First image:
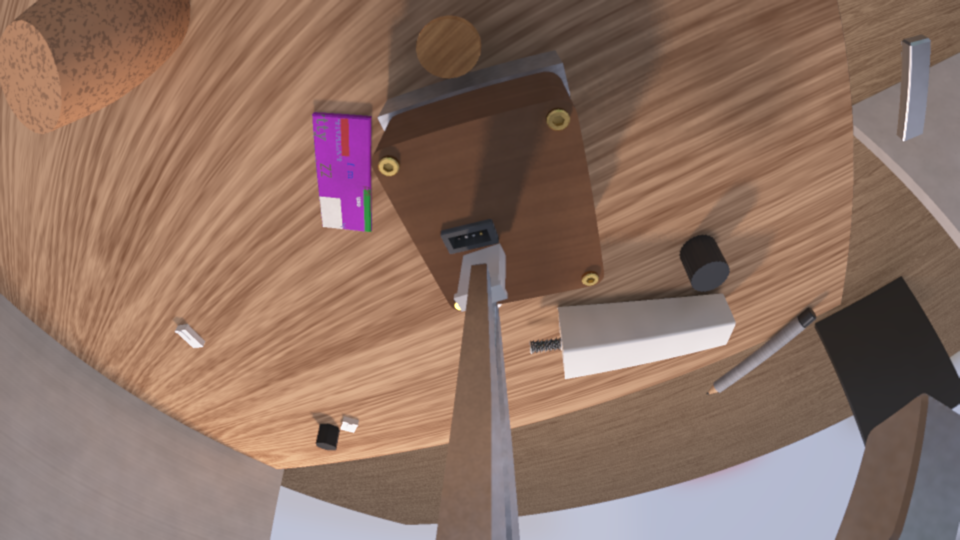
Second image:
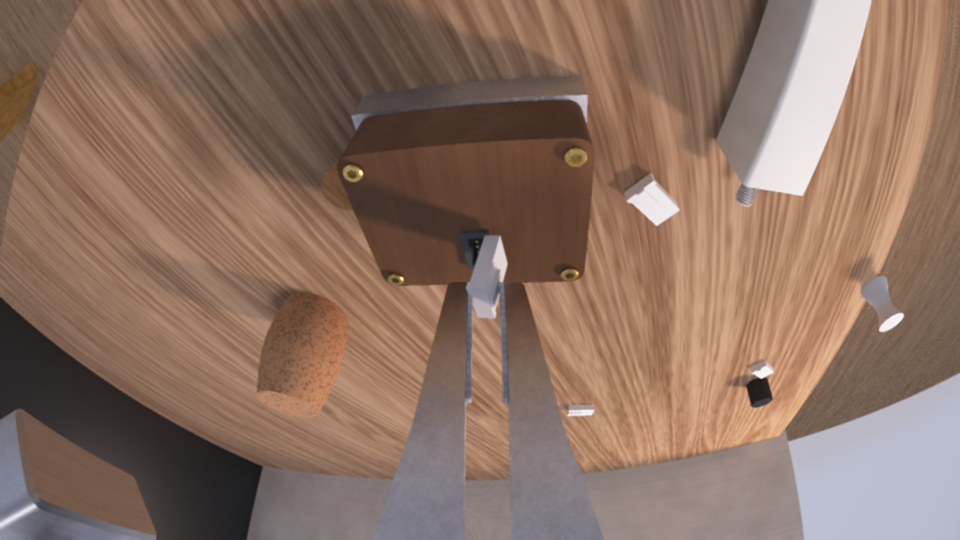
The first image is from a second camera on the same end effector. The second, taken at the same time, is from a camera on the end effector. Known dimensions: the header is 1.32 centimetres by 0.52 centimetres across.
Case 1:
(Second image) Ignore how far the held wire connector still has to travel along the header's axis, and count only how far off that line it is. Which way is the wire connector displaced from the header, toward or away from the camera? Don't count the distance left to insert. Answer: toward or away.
toward
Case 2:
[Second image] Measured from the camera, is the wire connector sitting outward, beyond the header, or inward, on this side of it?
Inward
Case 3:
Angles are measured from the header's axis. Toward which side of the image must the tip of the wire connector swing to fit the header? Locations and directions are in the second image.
Left
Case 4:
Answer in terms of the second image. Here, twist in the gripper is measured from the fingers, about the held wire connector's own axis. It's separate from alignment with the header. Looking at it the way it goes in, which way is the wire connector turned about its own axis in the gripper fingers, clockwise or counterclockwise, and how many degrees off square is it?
13° counterclockwise
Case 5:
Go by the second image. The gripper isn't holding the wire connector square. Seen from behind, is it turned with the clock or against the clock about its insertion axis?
It's turned against the clock.
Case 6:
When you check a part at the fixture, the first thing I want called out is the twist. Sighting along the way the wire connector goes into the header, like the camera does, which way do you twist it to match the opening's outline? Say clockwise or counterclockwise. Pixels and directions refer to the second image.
clockwise
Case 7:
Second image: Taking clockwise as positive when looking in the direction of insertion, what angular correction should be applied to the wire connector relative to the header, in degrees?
6°
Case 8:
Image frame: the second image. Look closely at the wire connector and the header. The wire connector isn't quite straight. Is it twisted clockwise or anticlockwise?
anticlockwise
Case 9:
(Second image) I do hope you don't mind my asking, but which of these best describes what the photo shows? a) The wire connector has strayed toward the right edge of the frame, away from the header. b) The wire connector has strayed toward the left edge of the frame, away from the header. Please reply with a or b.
a
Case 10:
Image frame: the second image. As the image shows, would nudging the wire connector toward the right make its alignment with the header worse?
Yes
